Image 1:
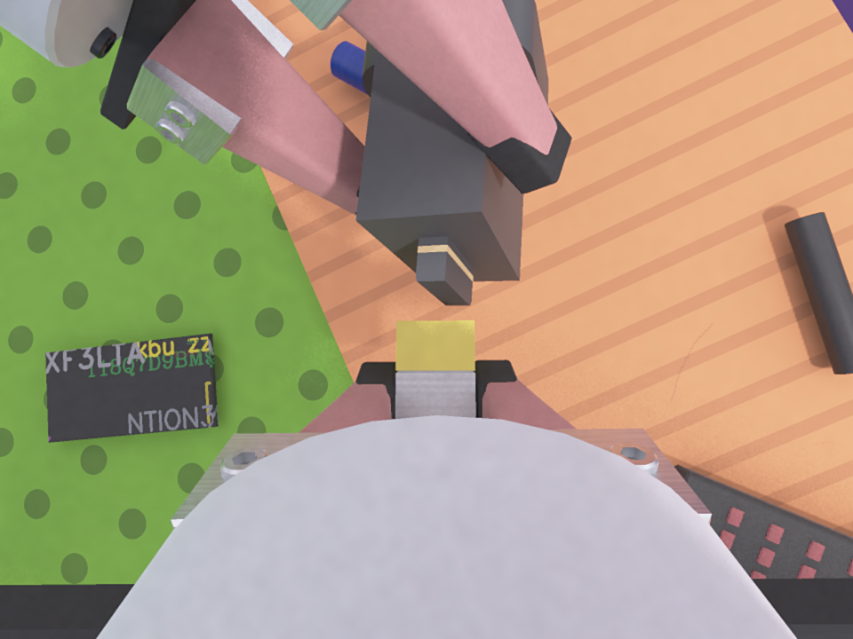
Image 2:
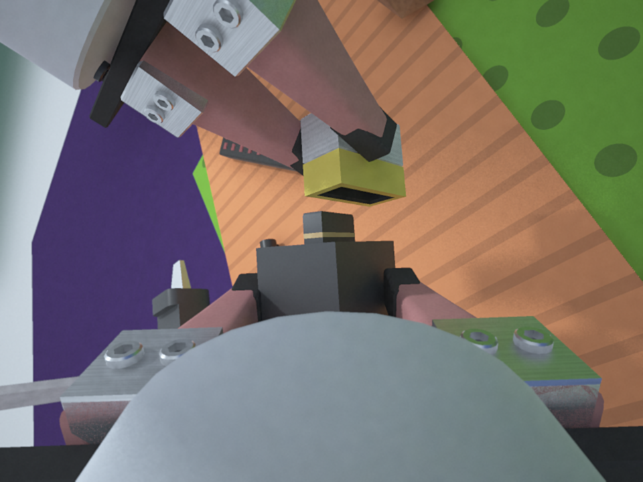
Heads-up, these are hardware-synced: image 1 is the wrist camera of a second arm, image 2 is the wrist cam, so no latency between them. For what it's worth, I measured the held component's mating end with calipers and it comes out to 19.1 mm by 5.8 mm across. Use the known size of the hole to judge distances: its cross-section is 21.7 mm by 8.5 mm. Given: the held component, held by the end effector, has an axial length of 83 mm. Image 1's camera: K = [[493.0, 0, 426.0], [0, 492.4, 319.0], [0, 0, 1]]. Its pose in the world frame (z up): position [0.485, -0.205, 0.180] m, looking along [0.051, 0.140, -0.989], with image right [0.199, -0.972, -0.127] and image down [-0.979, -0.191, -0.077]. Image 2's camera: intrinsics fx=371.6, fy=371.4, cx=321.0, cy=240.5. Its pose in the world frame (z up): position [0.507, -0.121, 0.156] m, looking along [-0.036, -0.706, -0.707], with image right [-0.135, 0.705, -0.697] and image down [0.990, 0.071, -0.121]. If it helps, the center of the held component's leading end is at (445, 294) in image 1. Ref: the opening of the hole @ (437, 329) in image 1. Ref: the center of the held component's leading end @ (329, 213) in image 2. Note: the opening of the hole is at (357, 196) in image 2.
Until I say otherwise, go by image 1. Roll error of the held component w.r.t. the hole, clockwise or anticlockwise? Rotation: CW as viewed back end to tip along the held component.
Clockwise
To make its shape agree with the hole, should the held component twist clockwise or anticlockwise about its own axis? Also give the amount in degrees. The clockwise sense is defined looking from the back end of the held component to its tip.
Anticlockwise, 17.1°
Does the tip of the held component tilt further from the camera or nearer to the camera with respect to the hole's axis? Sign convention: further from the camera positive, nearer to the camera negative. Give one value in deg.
-4.3
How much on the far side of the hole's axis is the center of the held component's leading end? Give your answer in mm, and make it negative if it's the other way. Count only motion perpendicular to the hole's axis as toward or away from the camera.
-10.1
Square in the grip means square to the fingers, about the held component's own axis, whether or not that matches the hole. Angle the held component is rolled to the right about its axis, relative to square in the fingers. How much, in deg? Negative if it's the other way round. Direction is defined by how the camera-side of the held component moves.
30.5
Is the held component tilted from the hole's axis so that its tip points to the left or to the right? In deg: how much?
Left, 4.6°
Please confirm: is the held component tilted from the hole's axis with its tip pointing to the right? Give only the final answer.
No
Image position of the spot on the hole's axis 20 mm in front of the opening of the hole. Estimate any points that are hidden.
(437, 242)
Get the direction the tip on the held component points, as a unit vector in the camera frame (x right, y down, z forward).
[-0.08, 0.97, -0.21]
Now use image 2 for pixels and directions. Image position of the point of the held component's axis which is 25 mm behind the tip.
(335, 302)
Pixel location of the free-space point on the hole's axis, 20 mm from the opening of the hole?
(362, 262)
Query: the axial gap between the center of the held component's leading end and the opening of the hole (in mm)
5.9 mm
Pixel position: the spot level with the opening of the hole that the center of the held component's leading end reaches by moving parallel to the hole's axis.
(328, 193)
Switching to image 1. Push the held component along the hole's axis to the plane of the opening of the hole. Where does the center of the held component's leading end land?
(445, 323)
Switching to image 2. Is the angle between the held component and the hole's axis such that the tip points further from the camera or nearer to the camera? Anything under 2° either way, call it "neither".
Nearer
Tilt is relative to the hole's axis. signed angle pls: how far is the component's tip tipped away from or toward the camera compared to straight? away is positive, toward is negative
-6.3°
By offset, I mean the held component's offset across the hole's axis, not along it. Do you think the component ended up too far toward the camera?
Yes
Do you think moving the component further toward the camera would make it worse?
Yes
